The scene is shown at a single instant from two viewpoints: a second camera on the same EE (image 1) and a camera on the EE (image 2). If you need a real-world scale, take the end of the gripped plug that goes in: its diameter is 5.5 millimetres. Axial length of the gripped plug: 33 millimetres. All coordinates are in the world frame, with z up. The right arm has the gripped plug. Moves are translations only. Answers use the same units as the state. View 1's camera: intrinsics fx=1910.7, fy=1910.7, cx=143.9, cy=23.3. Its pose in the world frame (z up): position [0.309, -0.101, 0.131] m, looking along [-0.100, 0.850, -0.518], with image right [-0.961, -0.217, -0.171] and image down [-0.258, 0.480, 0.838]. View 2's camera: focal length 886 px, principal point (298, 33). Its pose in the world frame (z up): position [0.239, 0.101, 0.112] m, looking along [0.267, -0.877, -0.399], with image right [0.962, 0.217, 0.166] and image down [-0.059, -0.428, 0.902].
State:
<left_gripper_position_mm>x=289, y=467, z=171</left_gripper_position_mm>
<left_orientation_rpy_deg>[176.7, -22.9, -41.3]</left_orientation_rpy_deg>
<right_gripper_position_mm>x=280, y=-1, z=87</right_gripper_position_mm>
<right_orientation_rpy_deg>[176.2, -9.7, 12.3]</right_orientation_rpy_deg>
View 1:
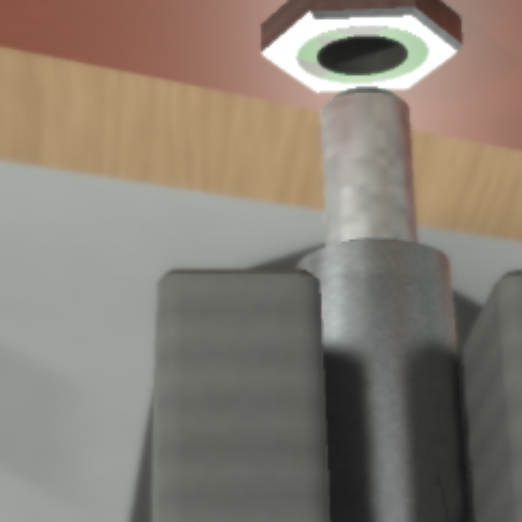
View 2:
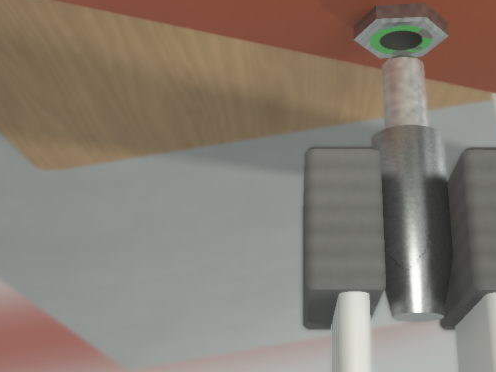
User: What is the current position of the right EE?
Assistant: x=280, y=-1, z=87

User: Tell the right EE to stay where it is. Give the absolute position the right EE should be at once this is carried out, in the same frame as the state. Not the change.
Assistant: x=280, y=-1, z=87

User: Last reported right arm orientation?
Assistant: [176.2, -9.7, 12.3]
